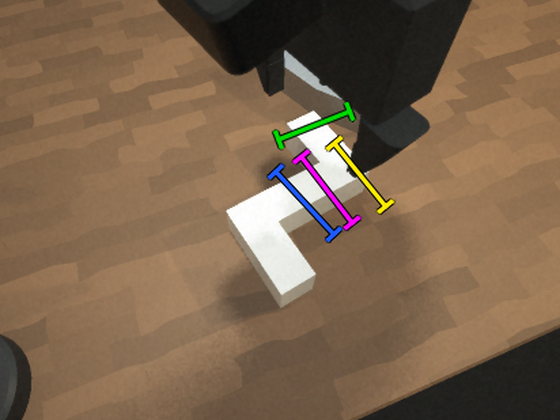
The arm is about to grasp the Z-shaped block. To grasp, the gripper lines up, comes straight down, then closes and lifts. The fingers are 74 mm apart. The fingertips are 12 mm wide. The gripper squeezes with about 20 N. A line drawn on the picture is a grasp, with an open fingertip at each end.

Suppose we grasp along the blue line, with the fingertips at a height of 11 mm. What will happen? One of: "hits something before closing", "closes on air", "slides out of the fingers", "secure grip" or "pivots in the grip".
secure grip
